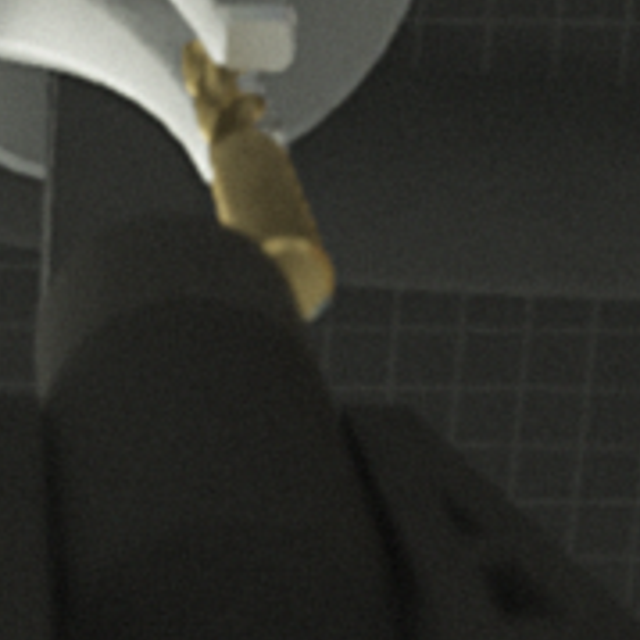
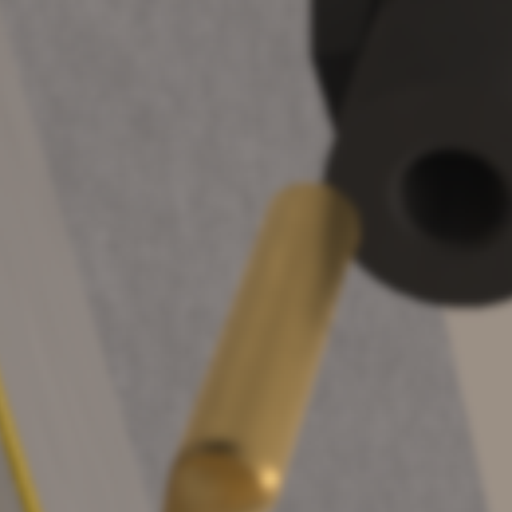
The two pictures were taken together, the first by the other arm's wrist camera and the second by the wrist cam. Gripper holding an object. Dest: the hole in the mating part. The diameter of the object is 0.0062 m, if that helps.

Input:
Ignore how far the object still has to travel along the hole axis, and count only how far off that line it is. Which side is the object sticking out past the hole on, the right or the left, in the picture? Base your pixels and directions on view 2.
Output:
left

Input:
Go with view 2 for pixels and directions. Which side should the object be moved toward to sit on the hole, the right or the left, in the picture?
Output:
right
